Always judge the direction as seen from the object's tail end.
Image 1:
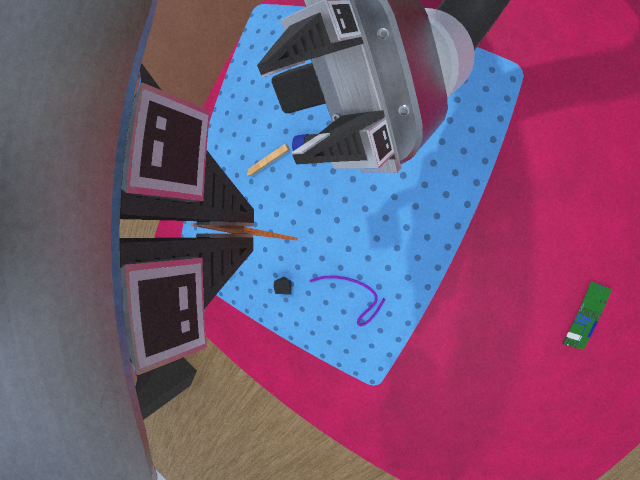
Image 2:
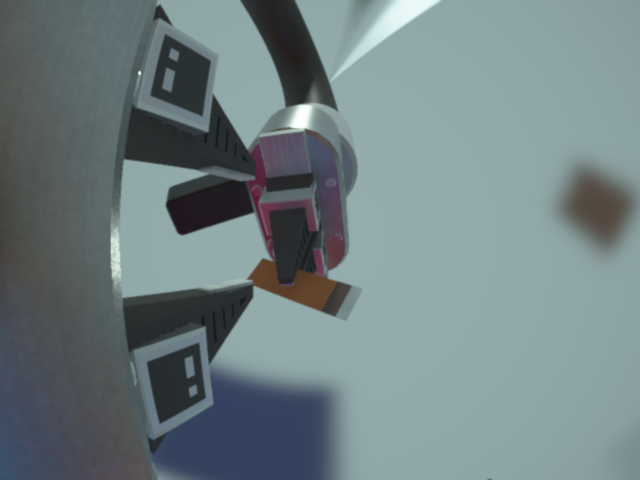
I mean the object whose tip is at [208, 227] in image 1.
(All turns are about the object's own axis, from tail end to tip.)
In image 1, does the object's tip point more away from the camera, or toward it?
away

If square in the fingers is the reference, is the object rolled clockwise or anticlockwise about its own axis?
clockwise
